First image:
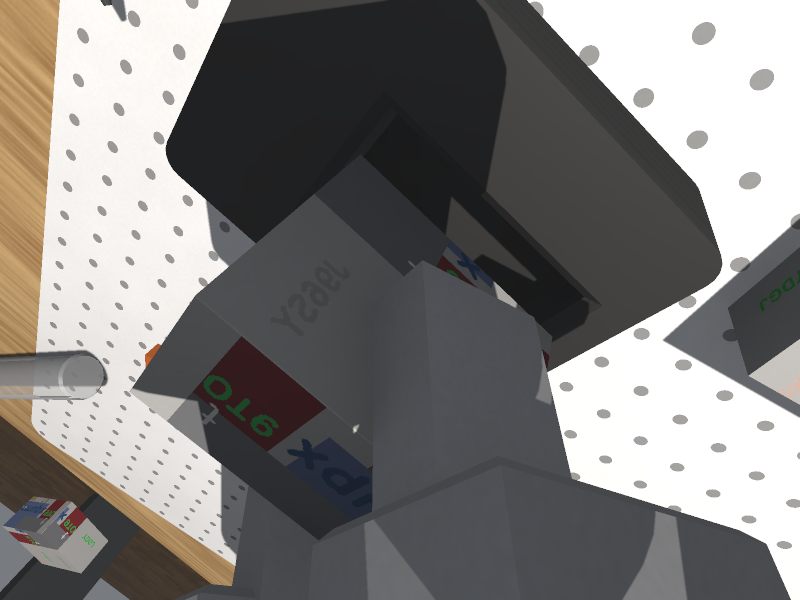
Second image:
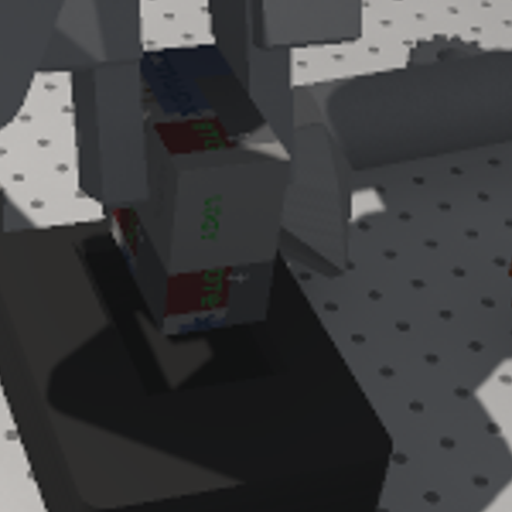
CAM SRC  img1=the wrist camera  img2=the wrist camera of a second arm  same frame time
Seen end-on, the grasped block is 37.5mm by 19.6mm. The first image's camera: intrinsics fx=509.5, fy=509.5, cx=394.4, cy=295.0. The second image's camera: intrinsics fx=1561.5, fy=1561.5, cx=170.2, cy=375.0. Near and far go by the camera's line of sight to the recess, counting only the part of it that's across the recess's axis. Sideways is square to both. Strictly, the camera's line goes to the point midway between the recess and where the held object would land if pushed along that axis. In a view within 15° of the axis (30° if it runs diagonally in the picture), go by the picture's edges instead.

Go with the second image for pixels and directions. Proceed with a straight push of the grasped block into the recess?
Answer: Yes. It's lined up and straight, so guide it straight in.
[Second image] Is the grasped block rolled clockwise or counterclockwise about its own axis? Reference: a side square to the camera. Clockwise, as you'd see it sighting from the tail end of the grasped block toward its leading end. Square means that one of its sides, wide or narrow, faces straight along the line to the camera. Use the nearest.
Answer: Counterclockwise
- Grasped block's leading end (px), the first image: (416, 285)
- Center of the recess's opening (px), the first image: (436, 256)
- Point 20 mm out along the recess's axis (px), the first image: (397, 327)
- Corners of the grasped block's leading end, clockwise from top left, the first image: (360, 154), (552, 336), (461, 390), (292, 239)
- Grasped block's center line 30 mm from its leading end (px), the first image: (332, 434)
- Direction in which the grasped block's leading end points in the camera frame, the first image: [0.33, -0.54, 0.77]
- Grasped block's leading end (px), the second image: (180, 264)
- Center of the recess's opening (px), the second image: (176, 304)
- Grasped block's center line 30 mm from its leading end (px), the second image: (195, 128)
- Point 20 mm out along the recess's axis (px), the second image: (185, 219)
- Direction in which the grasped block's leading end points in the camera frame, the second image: [-0.08, 0.74, 0.67]
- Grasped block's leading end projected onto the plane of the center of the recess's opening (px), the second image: (176, 306)
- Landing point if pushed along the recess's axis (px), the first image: (435, 253)
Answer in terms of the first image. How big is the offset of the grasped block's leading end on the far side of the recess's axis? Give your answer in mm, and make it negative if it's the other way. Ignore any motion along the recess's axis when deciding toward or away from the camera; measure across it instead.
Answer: -0.3
